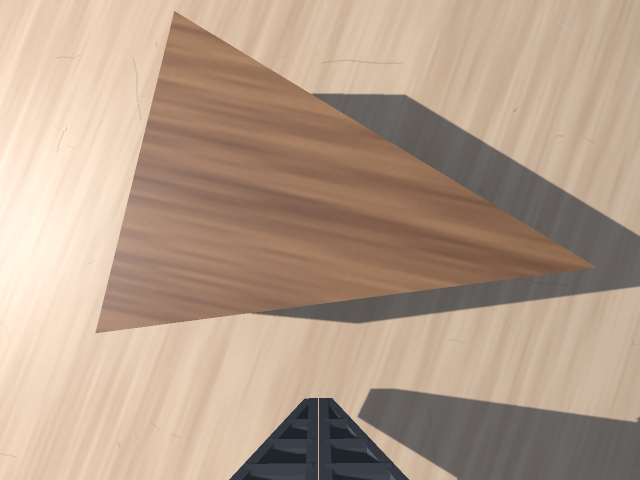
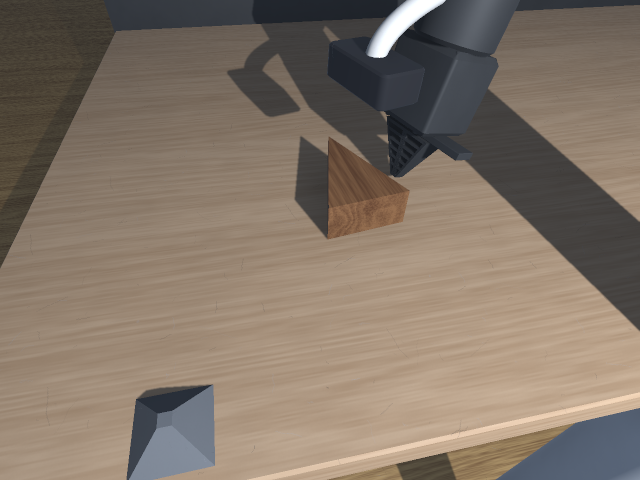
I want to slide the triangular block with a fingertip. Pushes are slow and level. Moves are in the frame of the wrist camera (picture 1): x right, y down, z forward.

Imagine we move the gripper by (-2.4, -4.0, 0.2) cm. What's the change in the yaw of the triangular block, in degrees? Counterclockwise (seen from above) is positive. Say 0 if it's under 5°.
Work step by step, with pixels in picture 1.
The push goes from (318, 412) to (226, 258).
In picture 1, it goes mostly up.
The center of mass is at (294, 212).
The push's line passes left of the center of mass.
Pushing up, left of the center of mass, turns it clockwise.
Answer: -21

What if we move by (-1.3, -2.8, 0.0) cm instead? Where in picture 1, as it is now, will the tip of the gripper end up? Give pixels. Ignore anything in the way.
(268, 304)

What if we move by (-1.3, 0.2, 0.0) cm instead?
(267, 420)

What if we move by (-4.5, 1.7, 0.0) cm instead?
(145, 476)
